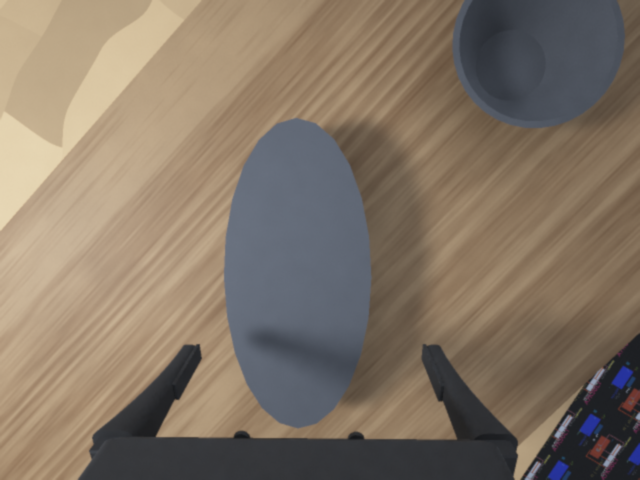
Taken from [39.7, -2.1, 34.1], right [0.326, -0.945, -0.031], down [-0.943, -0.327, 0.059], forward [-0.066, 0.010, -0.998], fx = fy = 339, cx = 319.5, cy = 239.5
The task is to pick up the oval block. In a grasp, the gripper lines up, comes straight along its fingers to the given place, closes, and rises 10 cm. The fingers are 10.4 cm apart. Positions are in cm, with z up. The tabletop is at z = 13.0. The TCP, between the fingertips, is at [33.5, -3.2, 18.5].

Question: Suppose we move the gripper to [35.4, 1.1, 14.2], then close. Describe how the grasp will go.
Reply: A finger hits the oval block on the way in.

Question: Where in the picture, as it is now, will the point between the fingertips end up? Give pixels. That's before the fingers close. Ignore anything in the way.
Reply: [255, 271]

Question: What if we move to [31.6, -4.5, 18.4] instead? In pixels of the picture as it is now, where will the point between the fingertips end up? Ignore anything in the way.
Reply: [323, 396]

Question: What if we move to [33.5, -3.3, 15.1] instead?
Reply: [314, 329]

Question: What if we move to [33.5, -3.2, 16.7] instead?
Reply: [312, 337]

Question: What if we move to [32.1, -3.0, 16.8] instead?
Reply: [298, 362]
